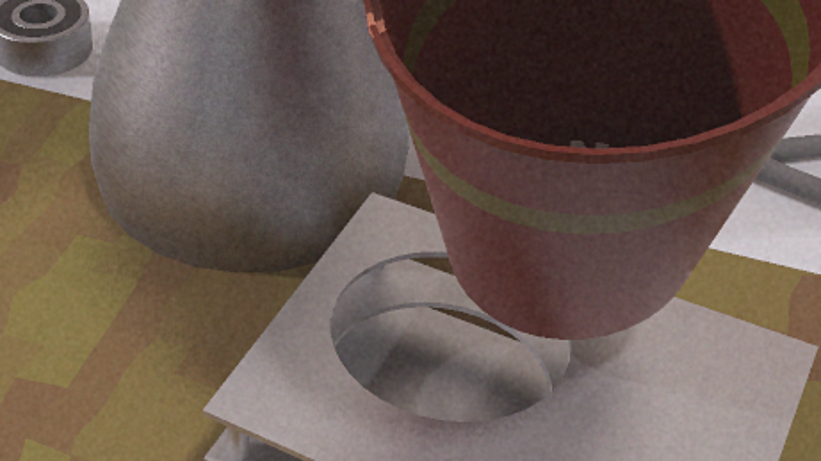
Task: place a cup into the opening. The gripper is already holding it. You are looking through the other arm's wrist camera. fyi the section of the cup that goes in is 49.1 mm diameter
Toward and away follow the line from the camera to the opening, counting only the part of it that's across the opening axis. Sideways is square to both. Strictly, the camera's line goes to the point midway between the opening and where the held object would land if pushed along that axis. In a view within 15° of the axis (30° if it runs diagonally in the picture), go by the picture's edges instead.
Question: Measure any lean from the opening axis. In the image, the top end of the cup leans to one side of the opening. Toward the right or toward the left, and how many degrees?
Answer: Toward the left, 6°
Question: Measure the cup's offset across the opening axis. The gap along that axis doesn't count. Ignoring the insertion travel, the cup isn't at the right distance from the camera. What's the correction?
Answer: Bring it closer to the camera.
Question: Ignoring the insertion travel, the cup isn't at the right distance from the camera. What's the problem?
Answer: It's too far from the camera.
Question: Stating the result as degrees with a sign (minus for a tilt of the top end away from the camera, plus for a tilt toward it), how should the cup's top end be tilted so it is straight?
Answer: -17°
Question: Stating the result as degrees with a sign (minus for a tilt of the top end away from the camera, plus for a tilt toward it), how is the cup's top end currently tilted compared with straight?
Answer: +17°
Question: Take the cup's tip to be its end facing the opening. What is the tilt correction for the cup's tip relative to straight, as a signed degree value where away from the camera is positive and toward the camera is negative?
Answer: -17°
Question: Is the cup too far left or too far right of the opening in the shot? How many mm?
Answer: Right, 18.6 mm
